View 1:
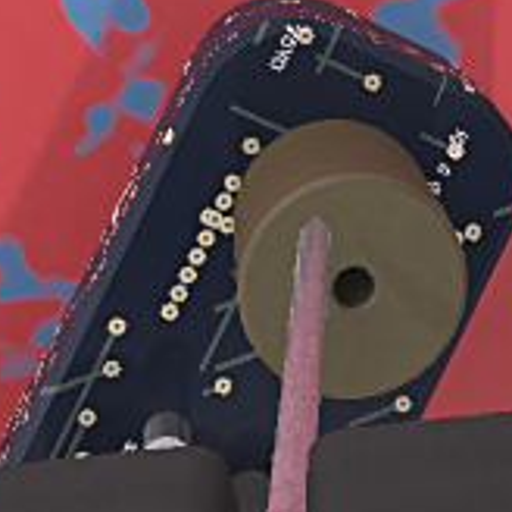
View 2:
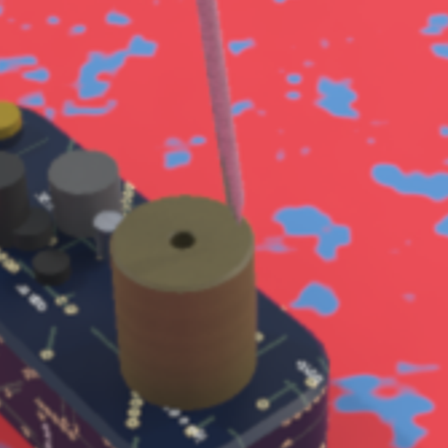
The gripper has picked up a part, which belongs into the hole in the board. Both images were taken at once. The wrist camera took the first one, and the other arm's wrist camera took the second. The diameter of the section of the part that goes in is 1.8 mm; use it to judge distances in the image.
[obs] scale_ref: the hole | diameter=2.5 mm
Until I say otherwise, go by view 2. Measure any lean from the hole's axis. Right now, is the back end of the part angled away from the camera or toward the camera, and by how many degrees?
Away from the camera, 10 degrees
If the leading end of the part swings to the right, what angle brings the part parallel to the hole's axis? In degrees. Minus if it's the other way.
-6
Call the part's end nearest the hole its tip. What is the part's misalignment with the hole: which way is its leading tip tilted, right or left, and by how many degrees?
Right, 6 degrees
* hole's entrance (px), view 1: [354, 288]
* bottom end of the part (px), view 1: [317, 216]
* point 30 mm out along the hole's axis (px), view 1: [419, 503]
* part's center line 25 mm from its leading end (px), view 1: [294, 458]
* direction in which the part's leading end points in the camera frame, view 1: [-0.07, -0.25, 0.97]
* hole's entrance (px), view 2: [182, 238]
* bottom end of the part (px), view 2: [238, 224]
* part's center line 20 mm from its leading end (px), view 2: [210, 32]
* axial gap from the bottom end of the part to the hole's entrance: 1.6 mm
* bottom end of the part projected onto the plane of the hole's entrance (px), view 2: [238, 237]
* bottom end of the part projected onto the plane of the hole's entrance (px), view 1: [315, 209]
